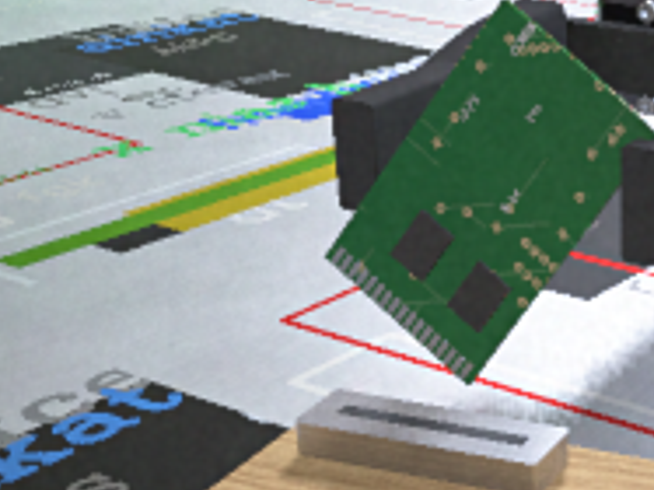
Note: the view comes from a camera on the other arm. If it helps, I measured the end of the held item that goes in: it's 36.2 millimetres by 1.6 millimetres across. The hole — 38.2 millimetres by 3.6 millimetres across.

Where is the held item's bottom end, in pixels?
(397, 320)
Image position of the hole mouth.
(432, 425)
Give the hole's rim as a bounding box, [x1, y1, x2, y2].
[335, 404, 531, 446]
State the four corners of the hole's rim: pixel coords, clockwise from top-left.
(335, 413), (346, 404), (531, 437), (522, 446)
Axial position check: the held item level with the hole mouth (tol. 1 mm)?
No
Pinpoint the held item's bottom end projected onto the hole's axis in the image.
(426, 327)
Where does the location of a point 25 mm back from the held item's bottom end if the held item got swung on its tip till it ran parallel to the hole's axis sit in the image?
(388, 192)
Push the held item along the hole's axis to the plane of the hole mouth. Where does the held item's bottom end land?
(404, 417)
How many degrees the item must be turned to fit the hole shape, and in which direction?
5° counterclockwise
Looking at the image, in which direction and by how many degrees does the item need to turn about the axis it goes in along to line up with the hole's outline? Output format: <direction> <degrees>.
counterclockwise 5
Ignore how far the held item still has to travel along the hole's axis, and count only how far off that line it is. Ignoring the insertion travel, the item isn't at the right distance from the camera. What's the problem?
It's too far from the camera.
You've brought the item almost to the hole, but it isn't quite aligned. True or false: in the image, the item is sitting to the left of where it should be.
True
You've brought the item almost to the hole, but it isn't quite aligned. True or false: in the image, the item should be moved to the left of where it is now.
False
